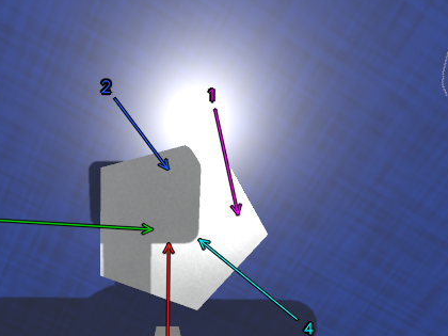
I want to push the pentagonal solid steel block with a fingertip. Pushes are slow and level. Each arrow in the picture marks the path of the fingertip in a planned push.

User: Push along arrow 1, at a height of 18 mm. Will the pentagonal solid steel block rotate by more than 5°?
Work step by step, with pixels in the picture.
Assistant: The push goes from [215, 109] to [237, 214].
In the picture, it goes mostly down.
The center of mass is at [175, 217].
The push's line passes right of the center of mass.
Pushing down, right of the center of mass, turns it clockwise.
Answer: Yes
